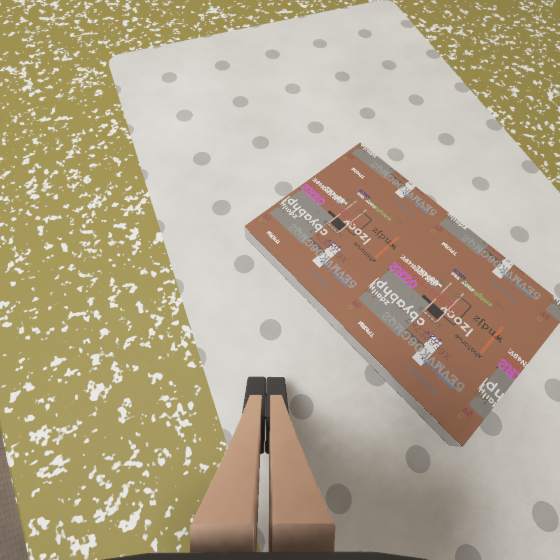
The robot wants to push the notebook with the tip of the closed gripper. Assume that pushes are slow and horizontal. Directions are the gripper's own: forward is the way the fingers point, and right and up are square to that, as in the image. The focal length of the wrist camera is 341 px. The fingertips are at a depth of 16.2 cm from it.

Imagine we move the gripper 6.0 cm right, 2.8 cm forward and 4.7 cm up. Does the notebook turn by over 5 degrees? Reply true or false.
false

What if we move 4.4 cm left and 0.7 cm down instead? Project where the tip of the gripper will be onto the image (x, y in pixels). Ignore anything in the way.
[172, 405]
